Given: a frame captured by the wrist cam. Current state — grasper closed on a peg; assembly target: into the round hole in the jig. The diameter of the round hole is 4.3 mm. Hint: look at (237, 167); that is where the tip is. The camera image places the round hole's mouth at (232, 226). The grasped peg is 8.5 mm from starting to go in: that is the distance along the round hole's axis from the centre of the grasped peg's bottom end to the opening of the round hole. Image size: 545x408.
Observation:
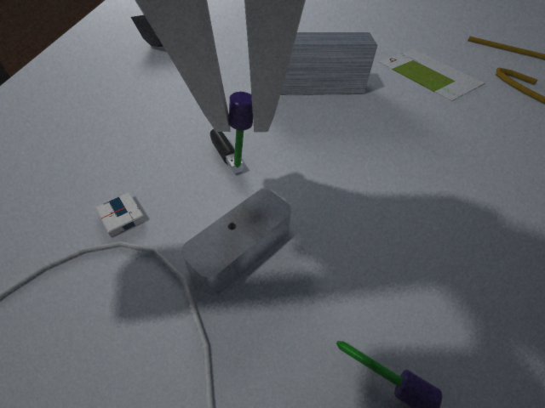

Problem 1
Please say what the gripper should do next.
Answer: Swing the peg's back end 7° to the left, pivoting on its tip. Move the peg 6.0 mm to the left and 34.9 mm nearer to the camera. Then push it straight in.
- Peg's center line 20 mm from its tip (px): (239, 139)
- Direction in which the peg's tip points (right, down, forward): [-0.14, 0.65, 0.74]
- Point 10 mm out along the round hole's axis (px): (230, 214)
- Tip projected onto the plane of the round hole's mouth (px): (238, 177)
